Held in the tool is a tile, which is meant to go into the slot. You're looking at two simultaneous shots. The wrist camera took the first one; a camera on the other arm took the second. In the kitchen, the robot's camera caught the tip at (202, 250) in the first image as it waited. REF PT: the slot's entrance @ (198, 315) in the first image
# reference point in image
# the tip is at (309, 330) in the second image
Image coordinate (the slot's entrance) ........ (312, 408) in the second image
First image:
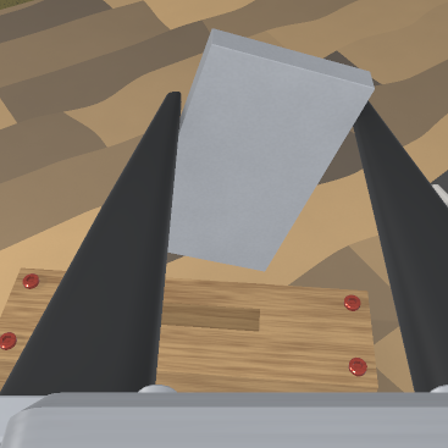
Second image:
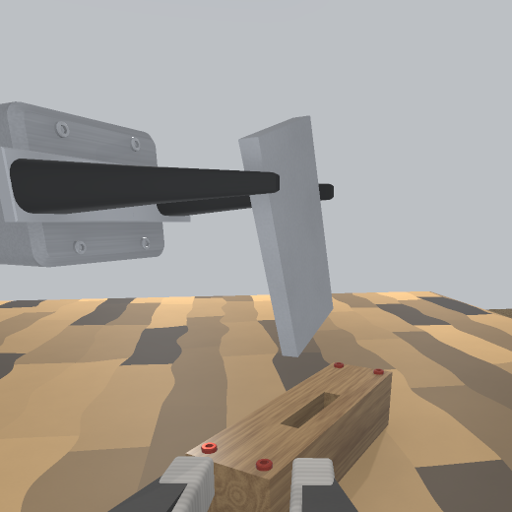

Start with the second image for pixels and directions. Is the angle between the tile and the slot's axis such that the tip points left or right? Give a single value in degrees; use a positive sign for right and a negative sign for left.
8
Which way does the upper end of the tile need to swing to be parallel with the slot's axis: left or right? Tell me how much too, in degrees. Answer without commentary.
right, 8 deg
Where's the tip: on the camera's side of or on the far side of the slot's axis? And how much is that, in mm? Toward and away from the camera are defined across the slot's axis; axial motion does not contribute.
camera's side, 1.8 mm
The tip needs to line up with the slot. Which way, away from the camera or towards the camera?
away
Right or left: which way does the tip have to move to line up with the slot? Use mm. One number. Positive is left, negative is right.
-1.6
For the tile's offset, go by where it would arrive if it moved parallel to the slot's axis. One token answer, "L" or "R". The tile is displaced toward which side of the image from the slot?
L
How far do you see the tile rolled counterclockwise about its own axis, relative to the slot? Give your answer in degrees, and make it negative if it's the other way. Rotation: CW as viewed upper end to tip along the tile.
5
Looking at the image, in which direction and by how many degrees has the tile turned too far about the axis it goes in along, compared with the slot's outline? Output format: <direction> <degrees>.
counterclockwise 5
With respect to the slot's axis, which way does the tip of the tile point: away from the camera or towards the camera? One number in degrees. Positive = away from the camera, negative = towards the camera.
16
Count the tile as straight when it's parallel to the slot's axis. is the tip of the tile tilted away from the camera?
yes
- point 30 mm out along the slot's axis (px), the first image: (195, 255)
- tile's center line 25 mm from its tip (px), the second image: (299, 269)
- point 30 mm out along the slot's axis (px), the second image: (313, 337)
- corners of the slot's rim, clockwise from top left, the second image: (279, 423), (324, 392), (340, 395), (298, 428)
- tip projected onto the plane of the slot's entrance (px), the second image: (308, 410)
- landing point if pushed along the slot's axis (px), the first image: (205, 318)
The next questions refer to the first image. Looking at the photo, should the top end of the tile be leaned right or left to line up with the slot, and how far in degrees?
Left, 18°
